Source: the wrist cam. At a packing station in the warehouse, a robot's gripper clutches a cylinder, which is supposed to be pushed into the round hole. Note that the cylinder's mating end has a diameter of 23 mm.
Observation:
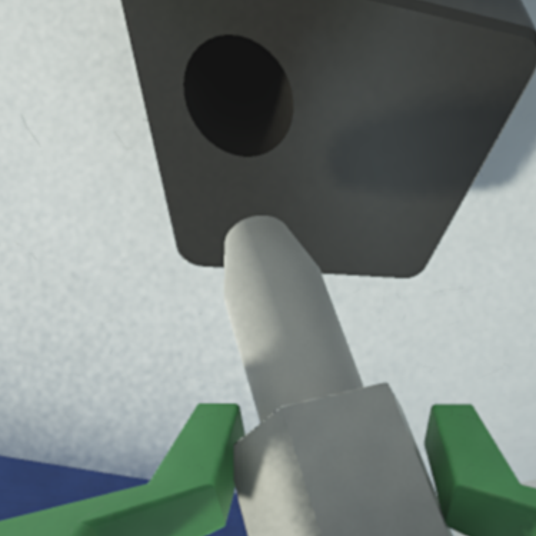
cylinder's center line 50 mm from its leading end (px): (323, 436)
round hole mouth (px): (240, 103)
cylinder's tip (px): (258, 243)
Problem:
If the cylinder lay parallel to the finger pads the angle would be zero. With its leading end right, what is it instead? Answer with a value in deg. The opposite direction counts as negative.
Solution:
-19
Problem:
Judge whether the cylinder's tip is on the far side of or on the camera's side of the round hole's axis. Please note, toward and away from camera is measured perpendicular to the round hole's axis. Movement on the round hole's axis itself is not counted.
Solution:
far side
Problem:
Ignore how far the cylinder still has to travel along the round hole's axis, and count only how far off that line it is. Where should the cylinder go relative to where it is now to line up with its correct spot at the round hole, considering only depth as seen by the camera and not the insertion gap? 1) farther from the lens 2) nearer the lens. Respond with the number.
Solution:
2
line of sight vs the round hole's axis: 30°
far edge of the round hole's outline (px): (244, 156)
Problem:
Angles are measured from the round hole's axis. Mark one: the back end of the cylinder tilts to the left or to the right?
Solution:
right
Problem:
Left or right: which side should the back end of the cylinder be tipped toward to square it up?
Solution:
Left
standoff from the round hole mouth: 24 mm
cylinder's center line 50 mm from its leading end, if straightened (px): (270, 441)
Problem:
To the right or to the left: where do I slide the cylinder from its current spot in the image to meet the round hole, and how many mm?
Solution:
To the left, 2 mm
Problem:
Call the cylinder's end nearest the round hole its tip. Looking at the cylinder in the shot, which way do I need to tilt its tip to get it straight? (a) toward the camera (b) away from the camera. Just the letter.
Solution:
b
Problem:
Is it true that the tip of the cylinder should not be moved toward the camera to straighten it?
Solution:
Yes
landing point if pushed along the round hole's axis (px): (253, 173)
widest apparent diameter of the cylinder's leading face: 66 px
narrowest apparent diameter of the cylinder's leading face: 50 px
